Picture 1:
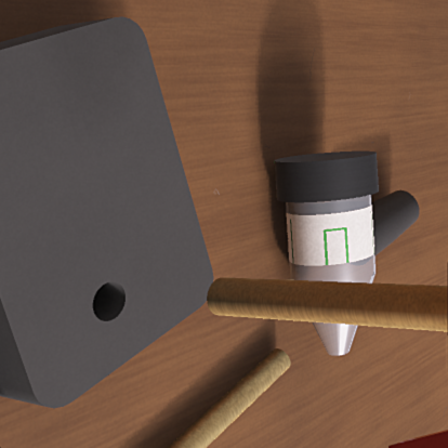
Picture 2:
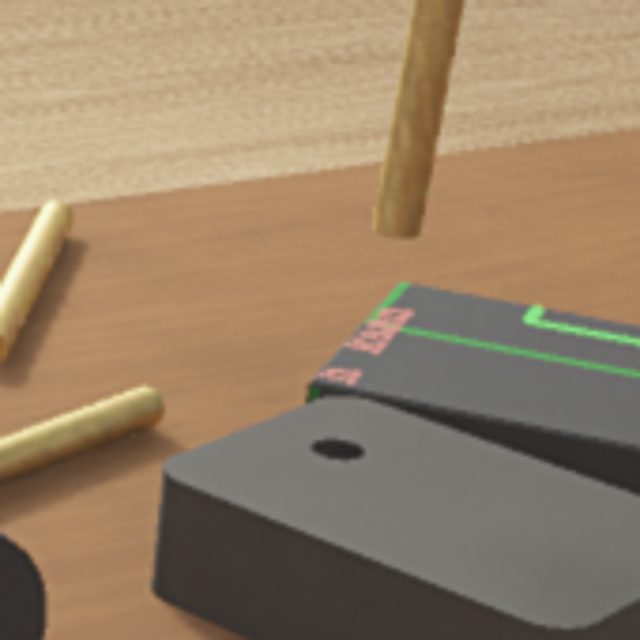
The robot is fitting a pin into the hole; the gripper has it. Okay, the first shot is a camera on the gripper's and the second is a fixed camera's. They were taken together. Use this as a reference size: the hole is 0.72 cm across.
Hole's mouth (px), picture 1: x=109, y=301
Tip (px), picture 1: x=220, y=296
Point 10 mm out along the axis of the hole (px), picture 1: x=145, y=305
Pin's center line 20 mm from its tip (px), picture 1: x=312, y=301
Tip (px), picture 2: x=396, y=231
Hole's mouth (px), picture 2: x=338, y=449
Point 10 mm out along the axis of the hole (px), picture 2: x=347, y=378
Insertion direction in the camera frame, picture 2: [-0.06, 0.88, 0.46]
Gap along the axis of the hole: 30.8 mm
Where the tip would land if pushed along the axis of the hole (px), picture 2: x=364, y=457
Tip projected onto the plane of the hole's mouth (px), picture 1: x=101, y=284
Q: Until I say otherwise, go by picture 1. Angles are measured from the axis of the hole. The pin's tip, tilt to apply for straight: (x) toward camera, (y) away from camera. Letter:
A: x
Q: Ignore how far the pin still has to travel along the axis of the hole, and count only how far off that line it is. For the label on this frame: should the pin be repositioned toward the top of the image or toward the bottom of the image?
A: Bottom
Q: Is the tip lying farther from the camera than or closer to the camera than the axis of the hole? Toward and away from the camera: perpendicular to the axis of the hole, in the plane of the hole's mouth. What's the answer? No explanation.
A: Closer
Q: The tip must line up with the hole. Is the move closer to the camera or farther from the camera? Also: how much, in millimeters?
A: 2.7 mm farther
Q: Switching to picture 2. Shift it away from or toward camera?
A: Away
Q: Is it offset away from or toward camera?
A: Toward
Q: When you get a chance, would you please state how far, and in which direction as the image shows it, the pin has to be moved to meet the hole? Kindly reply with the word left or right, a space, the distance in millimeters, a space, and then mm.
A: left 3.6 mm
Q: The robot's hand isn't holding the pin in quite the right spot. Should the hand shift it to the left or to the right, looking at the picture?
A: It should shift it to the left.
